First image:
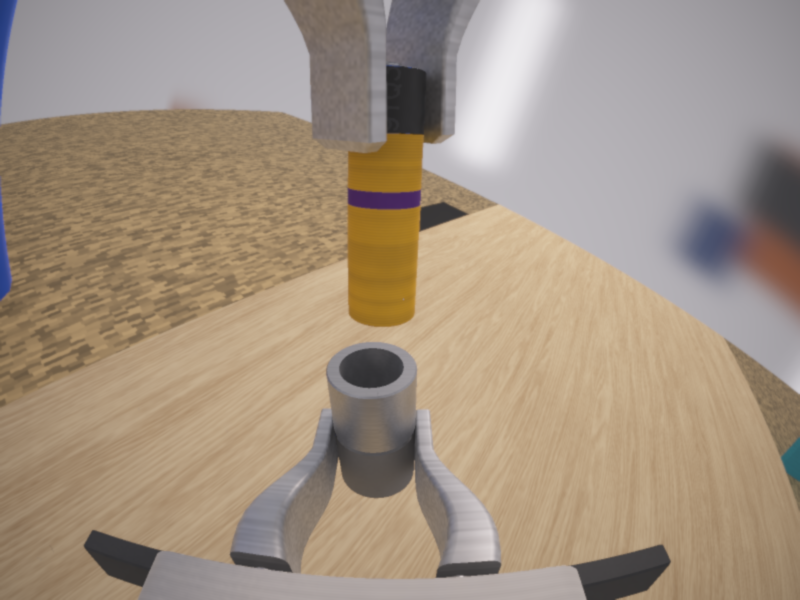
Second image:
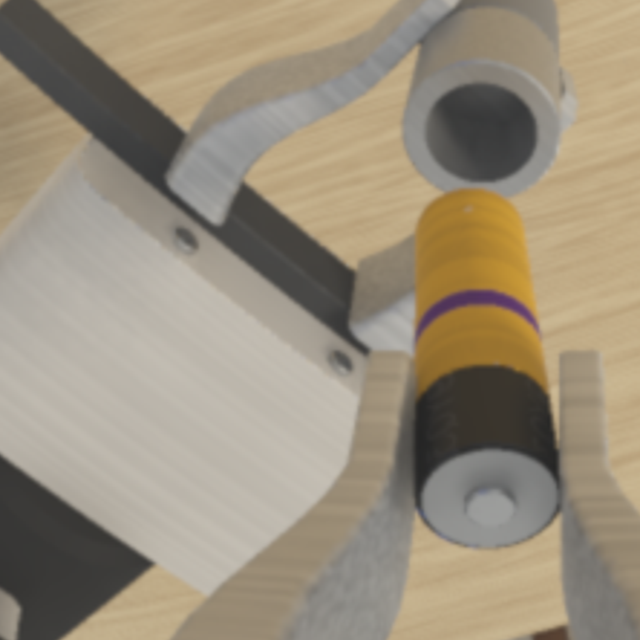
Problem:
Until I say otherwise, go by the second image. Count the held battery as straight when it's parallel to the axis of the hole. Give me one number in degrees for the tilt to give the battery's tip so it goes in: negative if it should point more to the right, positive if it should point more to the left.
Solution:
-5.1°

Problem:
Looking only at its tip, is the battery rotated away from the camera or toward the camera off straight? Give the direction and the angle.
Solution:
Away from the camera, 2.9°

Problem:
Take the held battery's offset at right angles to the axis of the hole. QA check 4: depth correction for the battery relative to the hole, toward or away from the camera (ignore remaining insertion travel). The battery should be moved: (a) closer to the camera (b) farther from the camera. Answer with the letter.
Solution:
a
